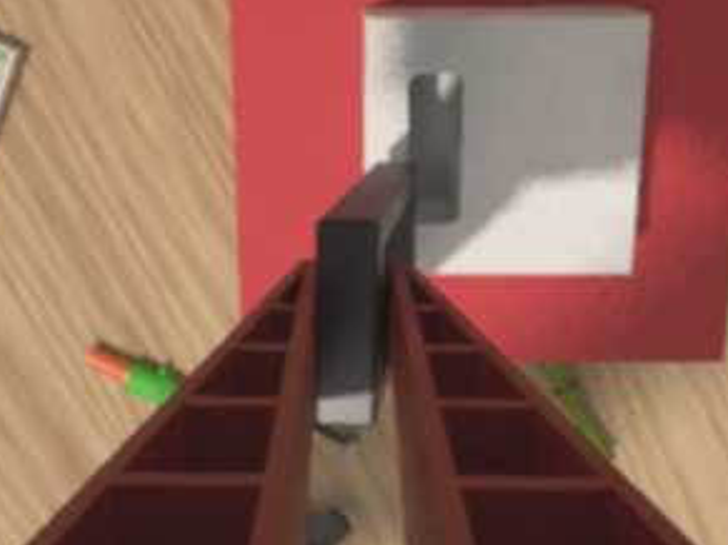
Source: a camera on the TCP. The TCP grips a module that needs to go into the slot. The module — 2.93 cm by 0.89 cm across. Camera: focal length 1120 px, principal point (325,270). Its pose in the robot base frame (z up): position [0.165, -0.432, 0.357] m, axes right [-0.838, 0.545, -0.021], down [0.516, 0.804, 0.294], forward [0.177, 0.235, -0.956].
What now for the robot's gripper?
Swing the module's back end 7° right and 6° down in the image, pivoting on its tip. Move the module 9 mm right and 15 mm up in the image. Then slide it straight in.
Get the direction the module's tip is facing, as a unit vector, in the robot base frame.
[-0.05, 0.15, -0.99]
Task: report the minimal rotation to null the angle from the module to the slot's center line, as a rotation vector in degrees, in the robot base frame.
[-9, -3, 0]
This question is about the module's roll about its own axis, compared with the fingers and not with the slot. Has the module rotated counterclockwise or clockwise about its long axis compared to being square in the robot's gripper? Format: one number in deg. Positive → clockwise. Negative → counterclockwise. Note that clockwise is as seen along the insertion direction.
0
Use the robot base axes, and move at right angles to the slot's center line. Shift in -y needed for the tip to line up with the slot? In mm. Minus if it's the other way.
8
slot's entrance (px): (434,150)
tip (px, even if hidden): (393,233)
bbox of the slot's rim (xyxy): [406, 73, 464, 224]
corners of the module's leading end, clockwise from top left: (377,164), (413,165), (410,300), (374,298)
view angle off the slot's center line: 12°
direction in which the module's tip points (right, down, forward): [0.14, -0.20, 0.97]
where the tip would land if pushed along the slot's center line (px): (391,220)
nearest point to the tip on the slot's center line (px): (438,160)
